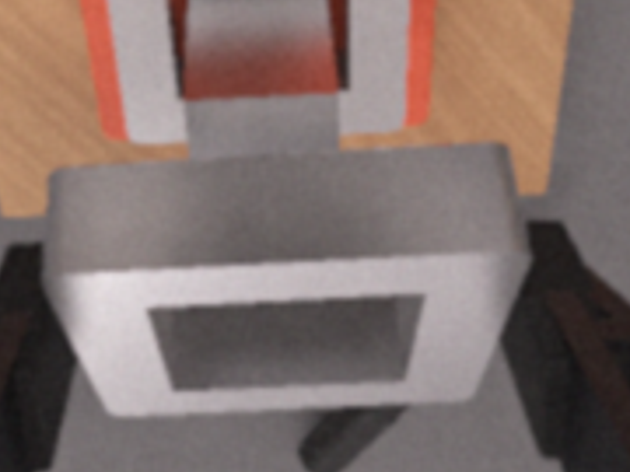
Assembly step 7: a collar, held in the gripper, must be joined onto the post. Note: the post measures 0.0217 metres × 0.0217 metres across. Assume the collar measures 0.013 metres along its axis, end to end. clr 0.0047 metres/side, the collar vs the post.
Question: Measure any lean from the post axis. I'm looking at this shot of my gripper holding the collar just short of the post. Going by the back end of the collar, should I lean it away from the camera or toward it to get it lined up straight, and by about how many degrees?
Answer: Toward the camera, 22°

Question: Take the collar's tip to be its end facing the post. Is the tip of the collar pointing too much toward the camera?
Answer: Yes

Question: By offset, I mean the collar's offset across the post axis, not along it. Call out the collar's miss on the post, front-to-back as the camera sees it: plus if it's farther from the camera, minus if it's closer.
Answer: -2 mm

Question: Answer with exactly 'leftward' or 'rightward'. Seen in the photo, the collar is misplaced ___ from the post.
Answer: rightward

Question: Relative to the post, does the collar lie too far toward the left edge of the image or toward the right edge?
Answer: It lies too far toward the right edge.

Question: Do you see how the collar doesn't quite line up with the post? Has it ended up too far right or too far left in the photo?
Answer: It's ended up too far right.
